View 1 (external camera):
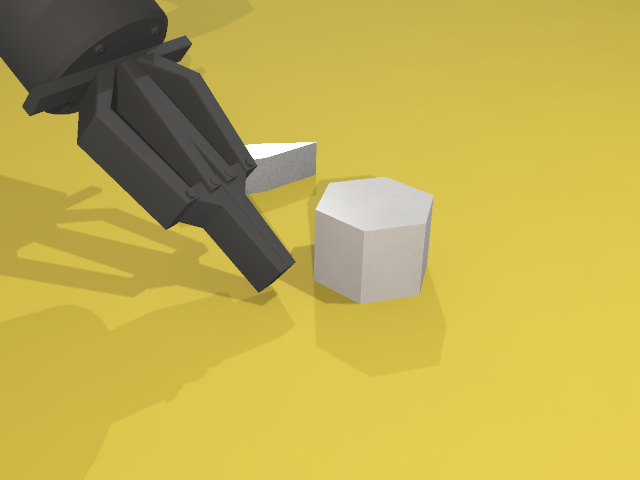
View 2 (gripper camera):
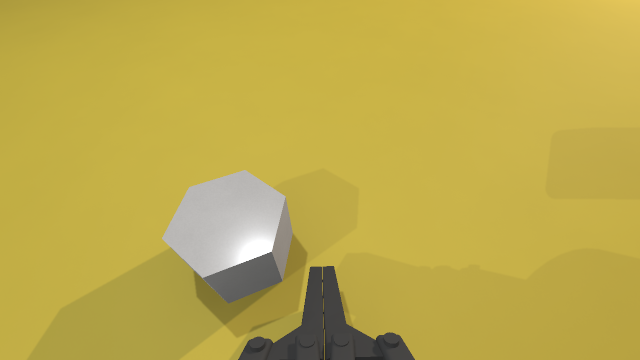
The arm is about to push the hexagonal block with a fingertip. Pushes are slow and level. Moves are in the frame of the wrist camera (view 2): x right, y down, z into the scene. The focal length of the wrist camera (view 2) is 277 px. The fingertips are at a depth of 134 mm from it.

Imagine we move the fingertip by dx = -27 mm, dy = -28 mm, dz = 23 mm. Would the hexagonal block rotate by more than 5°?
Yes.

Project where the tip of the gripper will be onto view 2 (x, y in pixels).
(274, 219)

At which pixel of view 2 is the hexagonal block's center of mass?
(236, 235)

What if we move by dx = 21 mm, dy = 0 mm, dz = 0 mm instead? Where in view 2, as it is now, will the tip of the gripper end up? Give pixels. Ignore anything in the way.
(365, 284)
